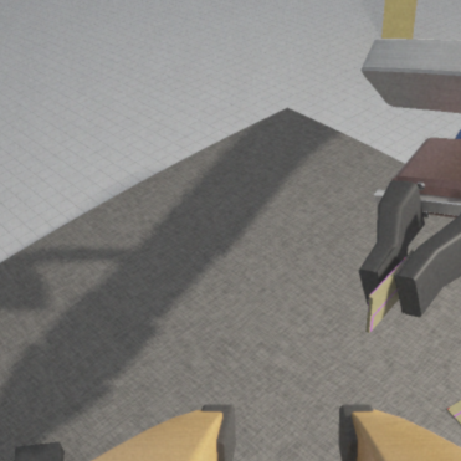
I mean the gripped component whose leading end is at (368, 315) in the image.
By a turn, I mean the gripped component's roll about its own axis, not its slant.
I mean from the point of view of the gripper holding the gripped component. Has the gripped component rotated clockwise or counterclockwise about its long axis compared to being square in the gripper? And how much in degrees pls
Counterclockwise, 17°
